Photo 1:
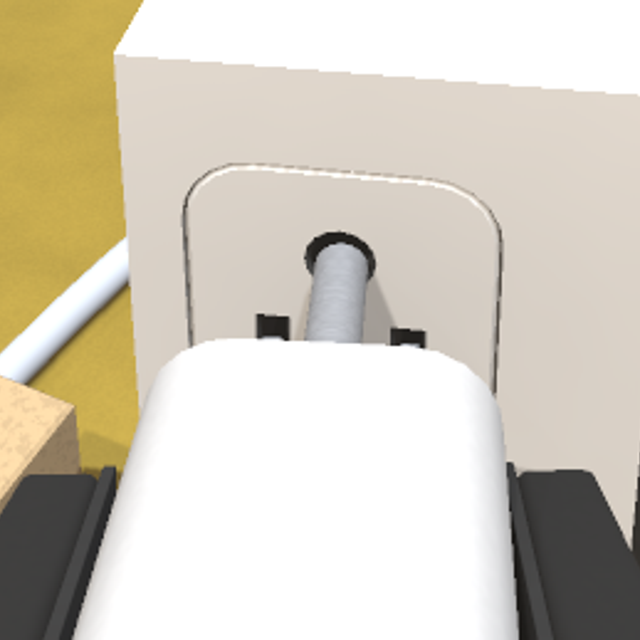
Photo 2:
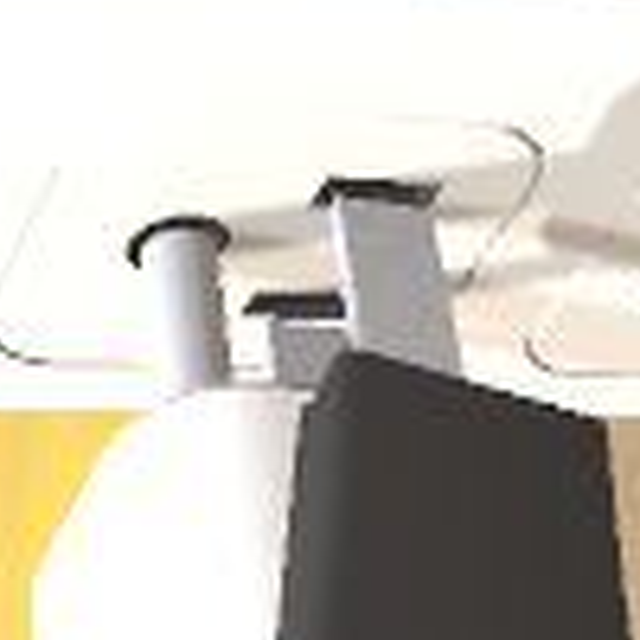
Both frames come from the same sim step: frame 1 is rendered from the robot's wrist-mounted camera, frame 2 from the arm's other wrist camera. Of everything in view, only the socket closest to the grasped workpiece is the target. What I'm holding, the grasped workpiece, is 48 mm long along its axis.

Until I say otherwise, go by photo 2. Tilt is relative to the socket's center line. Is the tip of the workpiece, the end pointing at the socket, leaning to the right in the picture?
Yes
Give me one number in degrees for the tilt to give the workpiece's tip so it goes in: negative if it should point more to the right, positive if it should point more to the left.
+3°
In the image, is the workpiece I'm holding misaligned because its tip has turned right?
Yes
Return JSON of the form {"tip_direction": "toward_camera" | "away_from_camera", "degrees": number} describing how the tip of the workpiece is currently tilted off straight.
{"tip_direction": "away_from_camera", "degrees": 6}
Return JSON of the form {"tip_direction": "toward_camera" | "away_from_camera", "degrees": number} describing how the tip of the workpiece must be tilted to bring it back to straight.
{"tip_direction": "toward_camera", "degrees": 6}
